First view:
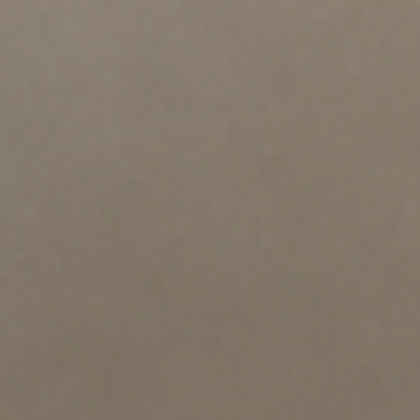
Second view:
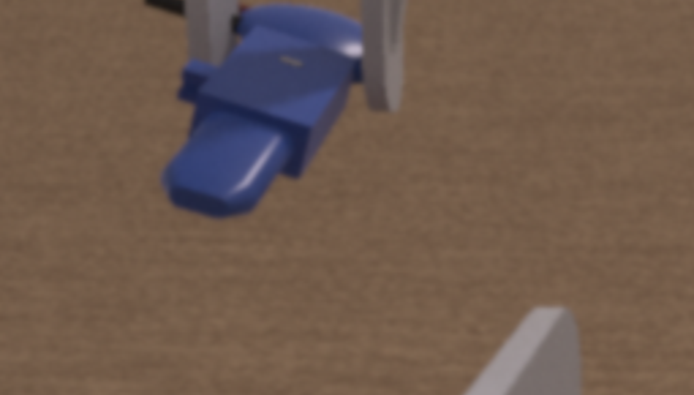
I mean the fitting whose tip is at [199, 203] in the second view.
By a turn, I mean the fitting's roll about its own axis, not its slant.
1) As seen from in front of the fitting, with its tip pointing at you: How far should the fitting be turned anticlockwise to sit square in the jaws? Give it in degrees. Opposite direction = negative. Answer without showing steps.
17

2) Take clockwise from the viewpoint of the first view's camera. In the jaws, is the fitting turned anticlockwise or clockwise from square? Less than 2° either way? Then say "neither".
anticlockwise

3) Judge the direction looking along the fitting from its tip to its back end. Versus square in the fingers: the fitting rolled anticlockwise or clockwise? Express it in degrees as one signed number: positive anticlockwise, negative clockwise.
-17

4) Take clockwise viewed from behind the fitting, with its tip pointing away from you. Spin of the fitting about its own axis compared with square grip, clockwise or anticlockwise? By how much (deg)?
anticlockwise, 17°

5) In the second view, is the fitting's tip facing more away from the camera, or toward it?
toward
